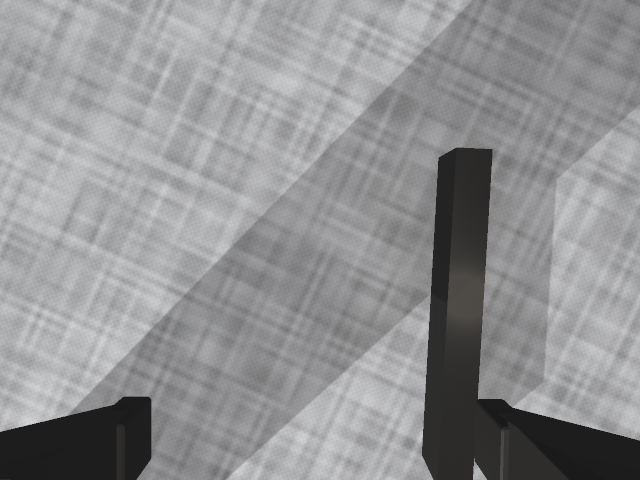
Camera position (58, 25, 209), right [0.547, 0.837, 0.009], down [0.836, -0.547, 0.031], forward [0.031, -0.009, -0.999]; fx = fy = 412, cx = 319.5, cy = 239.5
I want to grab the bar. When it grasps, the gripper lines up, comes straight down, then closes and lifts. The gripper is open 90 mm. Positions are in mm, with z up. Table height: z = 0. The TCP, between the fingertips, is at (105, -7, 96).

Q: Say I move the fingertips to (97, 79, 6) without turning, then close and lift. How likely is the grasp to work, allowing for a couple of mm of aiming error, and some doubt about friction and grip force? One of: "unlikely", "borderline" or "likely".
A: likely

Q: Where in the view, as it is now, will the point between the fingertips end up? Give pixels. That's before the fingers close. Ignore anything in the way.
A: (451, 232)

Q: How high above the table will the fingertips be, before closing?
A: 6 mm

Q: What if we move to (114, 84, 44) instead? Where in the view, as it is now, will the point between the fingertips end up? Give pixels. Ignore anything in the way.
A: (514, 260)

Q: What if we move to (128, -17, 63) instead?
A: (324, 450)

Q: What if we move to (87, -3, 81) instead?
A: (292, 350)

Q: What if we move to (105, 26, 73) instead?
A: (396, 342)

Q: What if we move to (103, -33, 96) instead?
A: (230, 471)

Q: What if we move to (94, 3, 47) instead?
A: (321, 332)

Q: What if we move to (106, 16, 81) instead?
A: (374, 368)

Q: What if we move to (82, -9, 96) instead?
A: (263, 364)
